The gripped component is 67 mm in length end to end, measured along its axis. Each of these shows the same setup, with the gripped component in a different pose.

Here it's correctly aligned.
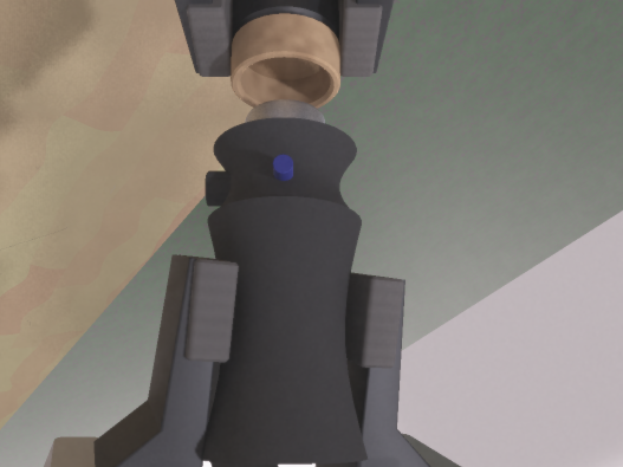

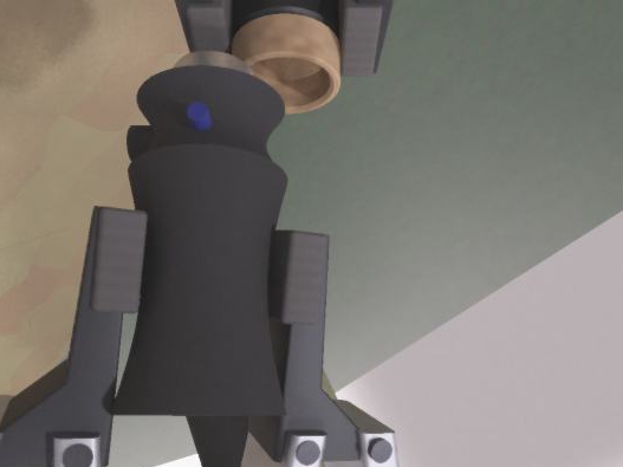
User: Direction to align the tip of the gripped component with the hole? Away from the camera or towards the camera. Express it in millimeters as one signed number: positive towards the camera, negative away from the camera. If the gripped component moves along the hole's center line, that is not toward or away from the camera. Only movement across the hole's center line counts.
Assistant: -3.1

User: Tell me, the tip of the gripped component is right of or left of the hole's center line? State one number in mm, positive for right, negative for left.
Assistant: -14.7

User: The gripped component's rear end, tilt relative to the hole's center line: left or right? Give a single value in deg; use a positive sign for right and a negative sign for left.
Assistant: 0

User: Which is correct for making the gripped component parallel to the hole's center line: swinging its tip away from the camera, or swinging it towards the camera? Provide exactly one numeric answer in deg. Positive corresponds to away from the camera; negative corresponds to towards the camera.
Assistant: 0
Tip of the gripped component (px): (213, 74)
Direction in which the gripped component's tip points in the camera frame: [0.00, -0.97, 0.23]

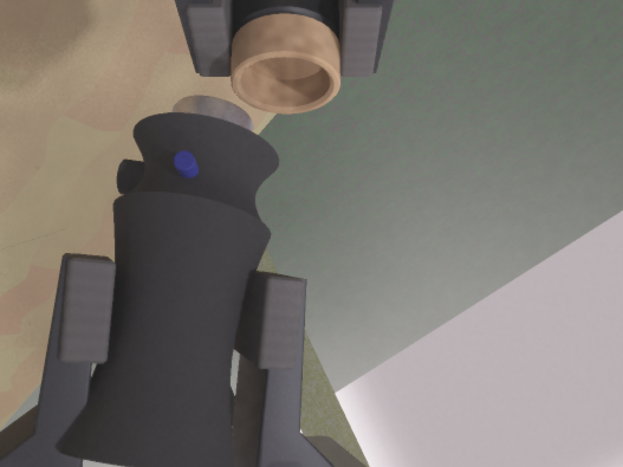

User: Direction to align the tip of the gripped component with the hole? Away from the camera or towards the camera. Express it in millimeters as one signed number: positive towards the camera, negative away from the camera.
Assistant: -1.0

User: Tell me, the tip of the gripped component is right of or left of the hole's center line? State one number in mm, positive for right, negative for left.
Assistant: -14.5

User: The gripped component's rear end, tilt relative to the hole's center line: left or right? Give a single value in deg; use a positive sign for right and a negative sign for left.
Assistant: -8
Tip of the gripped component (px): (213, 117)
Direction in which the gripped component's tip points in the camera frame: [0.14, -0.96, 0.23]

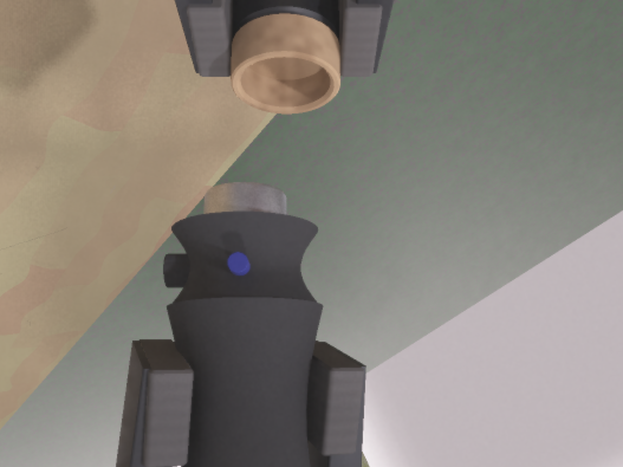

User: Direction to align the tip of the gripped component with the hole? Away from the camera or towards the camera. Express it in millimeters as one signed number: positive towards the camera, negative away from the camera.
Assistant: 1.4

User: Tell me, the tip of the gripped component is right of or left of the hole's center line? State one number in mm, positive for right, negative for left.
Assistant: -7.8

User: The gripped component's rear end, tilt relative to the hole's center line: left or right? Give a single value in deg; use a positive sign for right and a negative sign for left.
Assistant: 1

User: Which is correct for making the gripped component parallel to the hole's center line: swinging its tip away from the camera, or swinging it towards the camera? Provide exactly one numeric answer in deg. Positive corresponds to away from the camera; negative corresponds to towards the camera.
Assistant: 4
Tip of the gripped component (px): (245, 194)
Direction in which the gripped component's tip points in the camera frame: [-0.02, -0.99, 0.16]

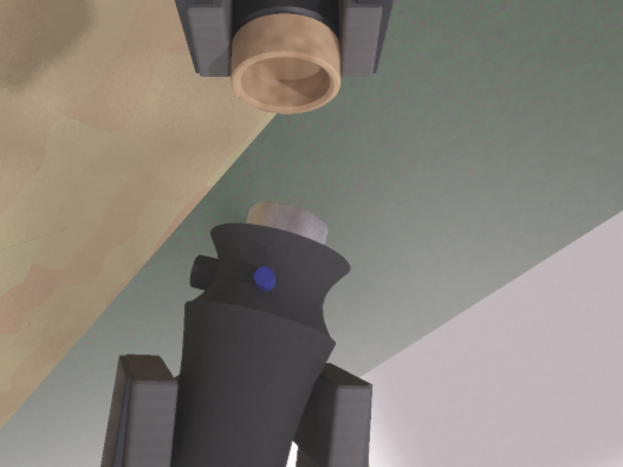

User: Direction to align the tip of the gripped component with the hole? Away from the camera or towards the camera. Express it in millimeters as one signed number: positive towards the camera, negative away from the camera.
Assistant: 3.8

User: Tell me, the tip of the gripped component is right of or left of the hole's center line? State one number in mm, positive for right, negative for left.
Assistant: 0.9

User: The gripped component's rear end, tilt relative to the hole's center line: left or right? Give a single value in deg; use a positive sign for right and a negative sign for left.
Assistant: -14

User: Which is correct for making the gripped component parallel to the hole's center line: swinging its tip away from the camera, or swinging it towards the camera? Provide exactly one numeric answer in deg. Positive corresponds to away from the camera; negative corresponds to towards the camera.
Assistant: -1
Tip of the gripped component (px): (289, 218)
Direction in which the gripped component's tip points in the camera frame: [0.24, -0.94, 0.24]

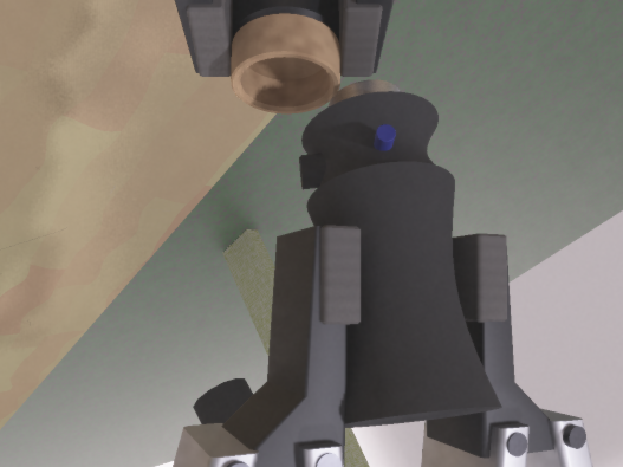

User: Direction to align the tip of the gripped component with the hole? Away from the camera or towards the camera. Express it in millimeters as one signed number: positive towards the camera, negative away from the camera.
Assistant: 5.2

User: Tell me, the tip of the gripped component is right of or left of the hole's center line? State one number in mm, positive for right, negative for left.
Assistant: 16.6

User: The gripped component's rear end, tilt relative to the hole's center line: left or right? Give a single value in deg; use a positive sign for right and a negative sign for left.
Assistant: 6

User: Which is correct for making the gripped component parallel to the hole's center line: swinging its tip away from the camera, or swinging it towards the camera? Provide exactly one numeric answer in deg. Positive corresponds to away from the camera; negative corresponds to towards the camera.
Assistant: -3
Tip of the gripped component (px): (364, 102)
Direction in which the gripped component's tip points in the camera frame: [-0.11, -0.95, 0.29]

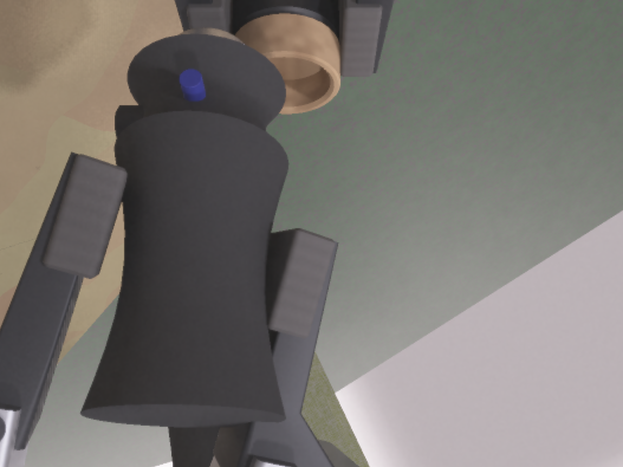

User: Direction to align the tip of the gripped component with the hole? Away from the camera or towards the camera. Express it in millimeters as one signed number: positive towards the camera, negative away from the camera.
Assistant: -9.7

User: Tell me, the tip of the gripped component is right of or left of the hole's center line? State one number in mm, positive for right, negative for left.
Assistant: -15.0

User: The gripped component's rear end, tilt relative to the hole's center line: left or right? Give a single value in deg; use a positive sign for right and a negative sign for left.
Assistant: -1

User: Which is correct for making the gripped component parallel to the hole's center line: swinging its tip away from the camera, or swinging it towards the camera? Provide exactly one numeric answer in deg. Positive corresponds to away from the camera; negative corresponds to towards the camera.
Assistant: -6
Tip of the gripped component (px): (210, 58)
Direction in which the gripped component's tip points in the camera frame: [0.00, -0.94, 0.33]

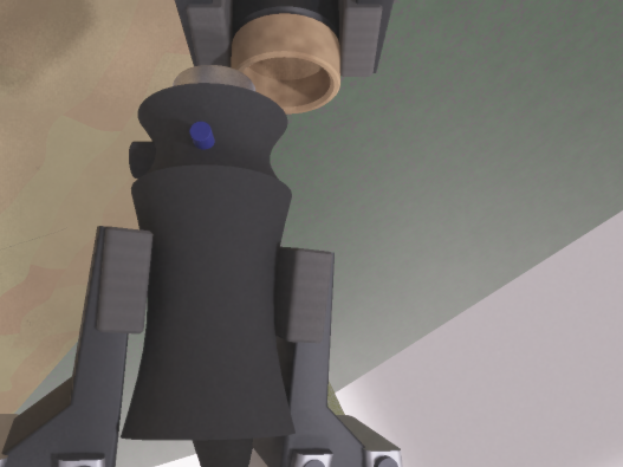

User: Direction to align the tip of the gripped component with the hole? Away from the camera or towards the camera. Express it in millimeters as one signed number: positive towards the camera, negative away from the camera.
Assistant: -4.0

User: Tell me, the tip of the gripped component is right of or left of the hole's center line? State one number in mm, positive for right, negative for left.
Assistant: -14.4

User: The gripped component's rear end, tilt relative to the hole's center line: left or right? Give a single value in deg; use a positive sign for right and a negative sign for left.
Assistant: 1

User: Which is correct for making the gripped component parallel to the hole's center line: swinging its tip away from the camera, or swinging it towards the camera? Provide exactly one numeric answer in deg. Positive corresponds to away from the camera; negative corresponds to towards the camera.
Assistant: 2
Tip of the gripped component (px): (214, 87)
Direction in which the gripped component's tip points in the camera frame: [-0.02, -0.98, 0.20]
